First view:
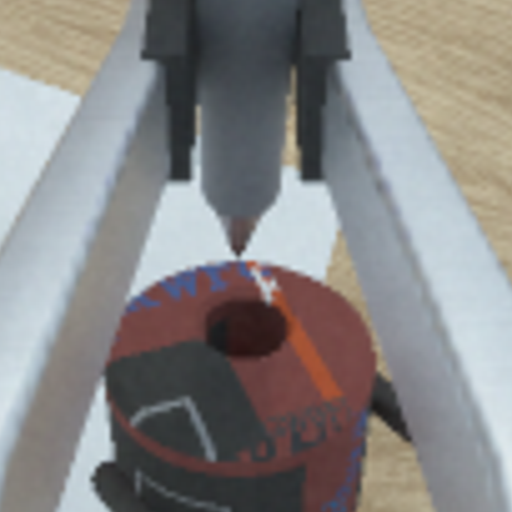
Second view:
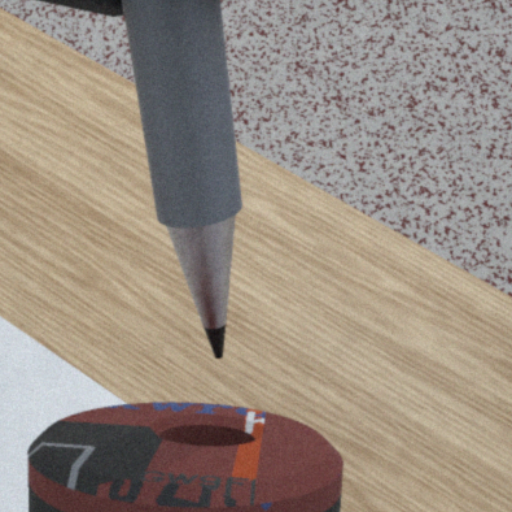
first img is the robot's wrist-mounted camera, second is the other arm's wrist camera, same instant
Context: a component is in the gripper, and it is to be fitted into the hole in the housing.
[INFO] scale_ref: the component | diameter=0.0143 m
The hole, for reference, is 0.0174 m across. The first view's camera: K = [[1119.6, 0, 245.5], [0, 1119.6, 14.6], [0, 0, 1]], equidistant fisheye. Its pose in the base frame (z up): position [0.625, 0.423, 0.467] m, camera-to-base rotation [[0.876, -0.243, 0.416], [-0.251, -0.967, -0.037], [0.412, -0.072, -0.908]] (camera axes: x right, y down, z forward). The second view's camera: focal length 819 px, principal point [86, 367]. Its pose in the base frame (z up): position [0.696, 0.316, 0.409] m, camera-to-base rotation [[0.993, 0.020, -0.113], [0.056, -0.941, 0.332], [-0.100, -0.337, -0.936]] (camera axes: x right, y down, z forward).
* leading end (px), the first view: [238, 254]
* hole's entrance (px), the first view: [245, 321]
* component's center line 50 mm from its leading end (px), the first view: [243, 115]
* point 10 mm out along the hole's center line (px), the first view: [245, 286]
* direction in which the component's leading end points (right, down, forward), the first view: [-0.02, 0.62, 0.78]
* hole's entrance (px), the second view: [206, 429]
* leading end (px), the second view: [218, 356]
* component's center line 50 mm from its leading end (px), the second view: [181, 79]
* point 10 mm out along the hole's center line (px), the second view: [208, 374]
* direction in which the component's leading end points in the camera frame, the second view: [0.19, 0.85, 0.49]
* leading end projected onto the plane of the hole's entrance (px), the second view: [217, 419]
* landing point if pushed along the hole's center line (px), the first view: [238, 297]
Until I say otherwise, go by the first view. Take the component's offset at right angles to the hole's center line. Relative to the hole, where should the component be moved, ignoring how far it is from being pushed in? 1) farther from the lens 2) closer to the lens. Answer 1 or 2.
2
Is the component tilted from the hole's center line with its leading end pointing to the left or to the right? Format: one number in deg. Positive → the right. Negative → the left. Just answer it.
-1
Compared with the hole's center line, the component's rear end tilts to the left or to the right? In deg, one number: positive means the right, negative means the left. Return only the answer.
1
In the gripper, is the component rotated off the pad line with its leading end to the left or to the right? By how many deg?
left, 1°
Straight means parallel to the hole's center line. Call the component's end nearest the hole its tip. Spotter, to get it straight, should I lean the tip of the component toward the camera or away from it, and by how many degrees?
Toward the camera, 21°
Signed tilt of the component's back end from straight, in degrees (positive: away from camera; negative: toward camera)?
-21°
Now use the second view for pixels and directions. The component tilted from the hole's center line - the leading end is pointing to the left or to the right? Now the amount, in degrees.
right, 8°
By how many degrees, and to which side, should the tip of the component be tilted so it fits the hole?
8° to the left
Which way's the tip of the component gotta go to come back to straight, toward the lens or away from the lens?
Toward
